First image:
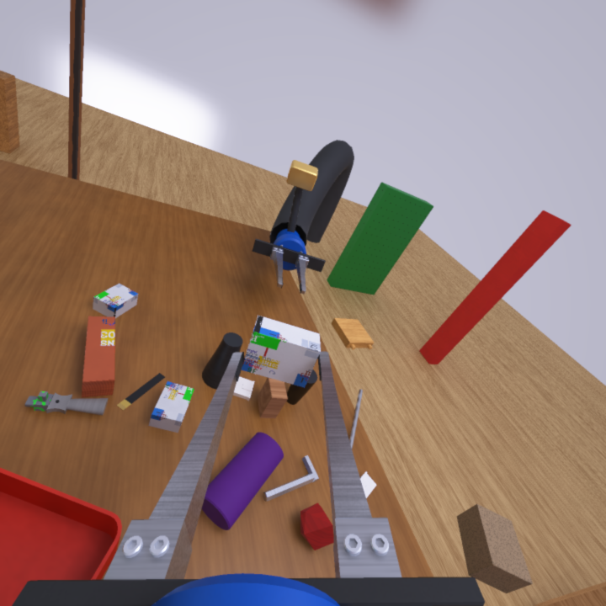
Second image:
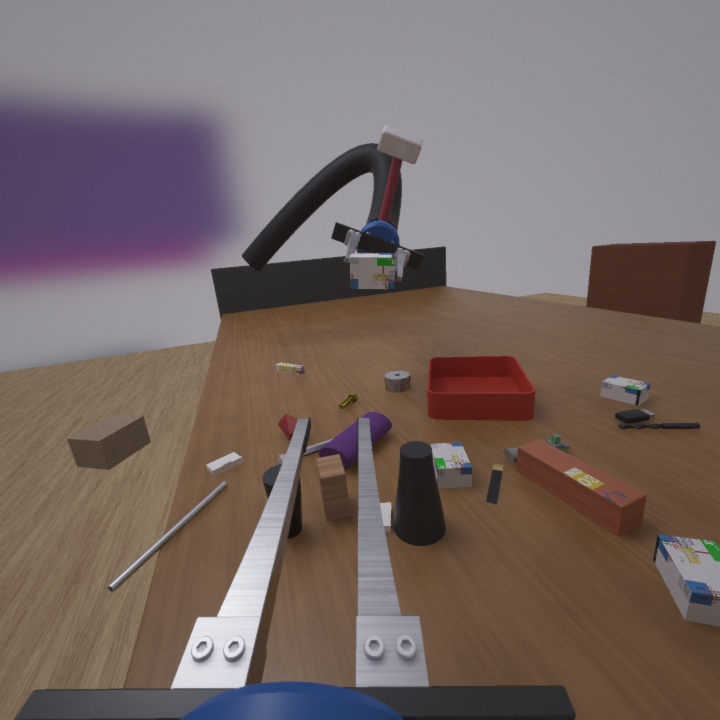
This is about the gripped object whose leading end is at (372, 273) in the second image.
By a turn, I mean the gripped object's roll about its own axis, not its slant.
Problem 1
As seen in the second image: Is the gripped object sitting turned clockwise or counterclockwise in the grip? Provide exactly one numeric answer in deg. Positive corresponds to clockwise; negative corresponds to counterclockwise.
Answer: -19.6

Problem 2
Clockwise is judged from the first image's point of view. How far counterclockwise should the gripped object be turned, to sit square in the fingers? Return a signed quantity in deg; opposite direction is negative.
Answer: +19.6

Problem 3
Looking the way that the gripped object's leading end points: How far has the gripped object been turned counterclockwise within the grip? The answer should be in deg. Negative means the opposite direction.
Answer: -19.6

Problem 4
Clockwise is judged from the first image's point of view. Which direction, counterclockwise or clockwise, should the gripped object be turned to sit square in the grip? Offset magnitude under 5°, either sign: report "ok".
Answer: Counterclockwise
